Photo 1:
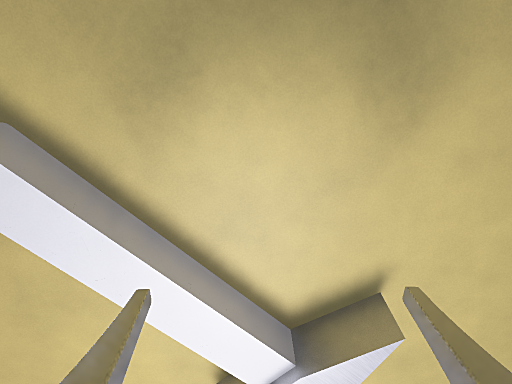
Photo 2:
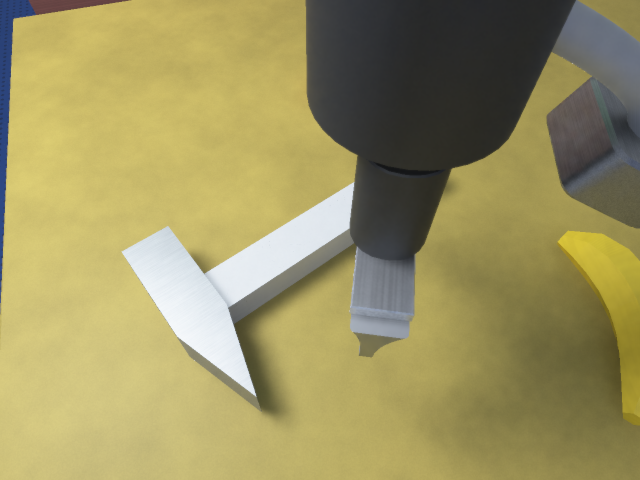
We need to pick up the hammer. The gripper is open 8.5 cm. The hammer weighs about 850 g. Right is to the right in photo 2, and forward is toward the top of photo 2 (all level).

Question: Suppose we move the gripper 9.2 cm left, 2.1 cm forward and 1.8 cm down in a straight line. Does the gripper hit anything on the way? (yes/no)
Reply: no
